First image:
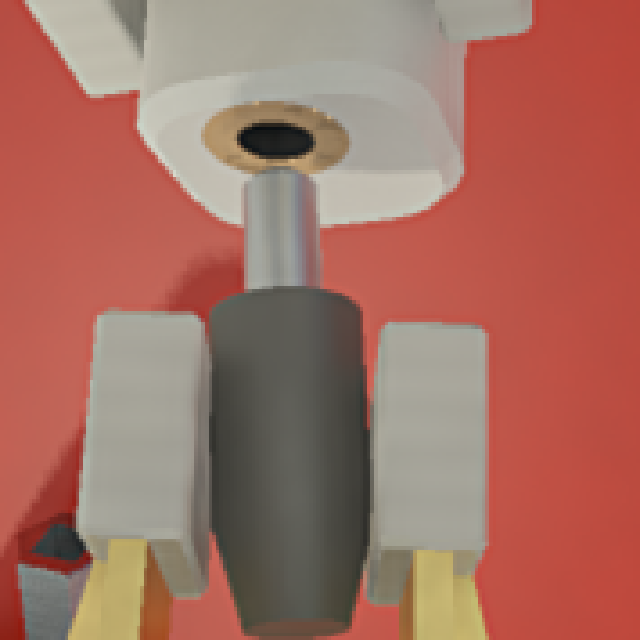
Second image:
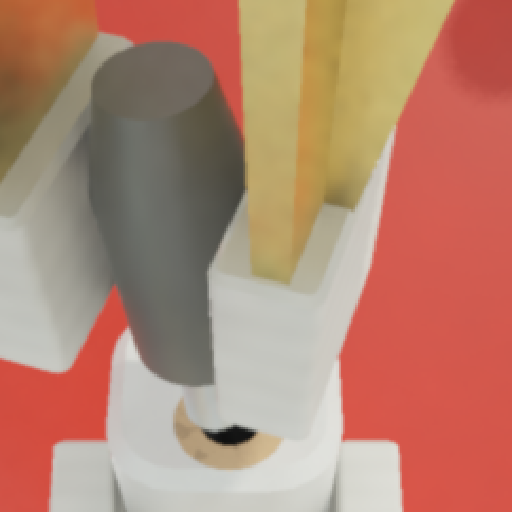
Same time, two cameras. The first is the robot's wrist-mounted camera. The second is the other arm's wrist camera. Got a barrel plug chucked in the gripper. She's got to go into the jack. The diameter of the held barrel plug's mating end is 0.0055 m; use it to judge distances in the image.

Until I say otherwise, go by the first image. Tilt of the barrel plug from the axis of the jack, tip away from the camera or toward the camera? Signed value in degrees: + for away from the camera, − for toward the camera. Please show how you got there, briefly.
If it were straight, the barrel plug would be seen about 62° from end-on
It's seen about 61° from end-on
Its tail end leans 62 - 61 = 1° toward the camera, so its tip points away from the camera
=> 1
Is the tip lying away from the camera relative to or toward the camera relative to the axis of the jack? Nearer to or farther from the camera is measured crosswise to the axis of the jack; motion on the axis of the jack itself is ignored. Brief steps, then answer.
The first image: tip at (279, 179), jack at (276, 140)
The second image: tip at (217, 410), jack at (230, 420)
Let g be the gap along the axis, d the offset away from the first image's camera, and s the offset to the right in the first image
s ≈ 0.4 mm
In the first image it looks 2.7 mm out along the axis: 0.87 g + 0.5 d = 2.7
In the second image it looks 1.0 mm out along the axis: 0.55 g + 0.77 d + 0.34 s = 1.0
Solving: g = 4.2 mm, d = -1.9 mm
=> toward
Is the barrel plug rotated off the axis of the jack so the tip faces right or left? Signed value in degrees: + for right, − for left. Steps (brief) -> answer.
Tip at (279, 179)
30 mm back along its center line: (295, 584)
If it were straight, that would be at (258, 584)
The difference has a component of 36.8 px right
At about 15.11 px/mm, that's 36.8 / 15.11 = 2.4 mm
Its tail end leans asin(2.4 / 30) = 5° that way, so its tip points left
=> -5
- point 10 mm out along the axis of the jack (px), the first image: (269, 262)
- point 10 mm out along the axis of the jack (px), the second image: (227, 357)
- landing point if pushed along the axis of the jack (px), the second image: (218, 434)
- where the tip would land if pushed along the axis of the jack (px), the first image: (282, 128)
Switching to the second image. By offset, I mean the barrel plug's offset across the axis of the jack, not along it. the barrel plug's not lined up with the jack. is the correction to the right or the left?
to the right
